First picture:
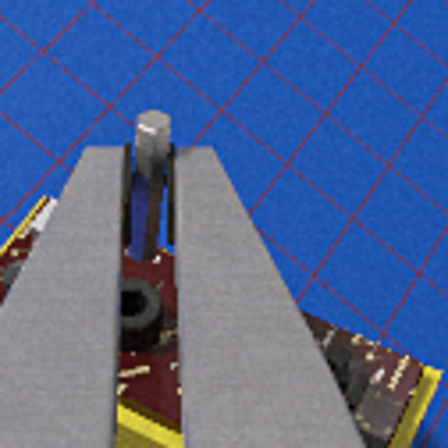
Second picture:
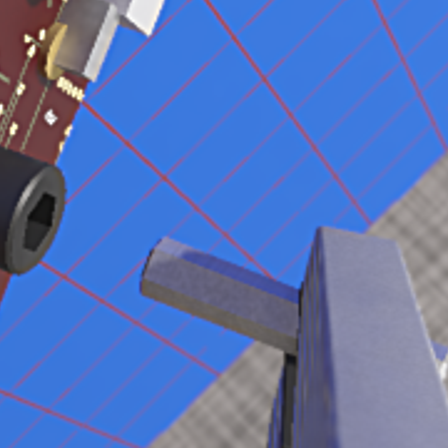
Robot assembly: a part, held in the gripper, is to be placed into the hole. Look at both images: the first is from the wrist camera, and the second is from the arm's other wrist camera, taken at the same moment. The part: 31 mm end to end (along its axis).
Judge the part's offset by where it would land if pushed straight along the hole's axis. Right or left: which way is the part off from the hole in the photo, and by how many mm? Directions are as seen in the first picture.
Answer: Right, 2.1 mm
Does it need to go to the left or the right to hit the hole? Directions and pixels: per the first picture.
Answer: left
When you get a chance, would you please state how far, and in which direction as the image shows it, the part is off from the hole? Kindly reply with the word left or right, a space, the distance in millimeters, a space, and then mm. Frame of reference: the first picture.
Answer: right 2.1 mm
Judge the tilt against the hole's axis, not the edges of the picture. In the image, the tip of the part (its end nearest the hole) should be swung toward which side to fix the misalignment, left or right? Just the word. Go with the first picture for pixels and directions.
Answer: right
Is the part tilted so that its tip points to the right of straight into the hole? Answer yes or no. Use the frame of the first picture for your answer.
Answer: no
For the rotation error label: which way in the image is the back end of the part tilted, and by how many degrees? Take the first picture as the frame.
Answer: Right, 5°
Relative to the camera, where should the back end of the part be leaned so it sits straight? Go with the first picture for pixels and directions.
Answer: Toward the camera
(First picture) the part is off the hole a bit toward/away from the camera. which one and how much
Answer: away, 3.6 mm
